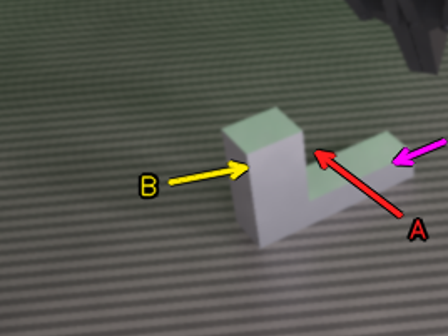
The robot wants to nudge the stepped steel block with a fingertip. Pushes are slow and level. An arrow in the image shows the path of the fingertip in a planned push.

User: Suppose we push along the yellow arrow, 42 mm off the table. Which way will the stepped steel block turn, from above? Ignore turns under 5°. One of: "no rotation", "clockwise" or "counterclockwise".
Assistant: no rotation
